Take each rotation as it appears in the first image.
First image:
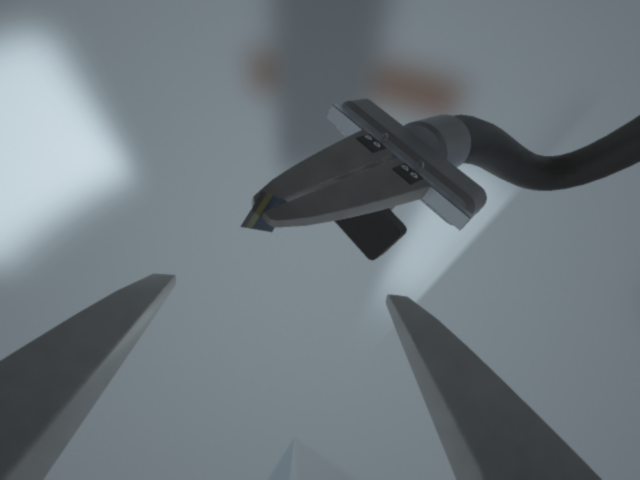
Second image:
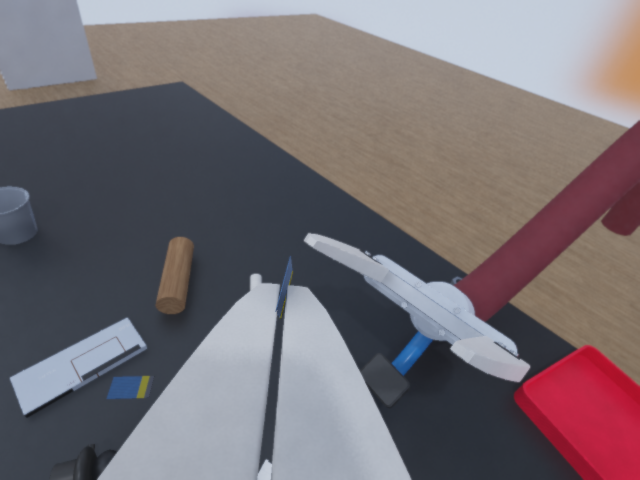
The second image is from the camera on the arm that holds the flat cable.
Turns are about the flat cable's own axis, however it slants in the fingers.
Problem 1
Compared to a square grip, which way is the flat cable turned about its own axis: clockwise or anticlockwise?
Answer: Anticlockwise
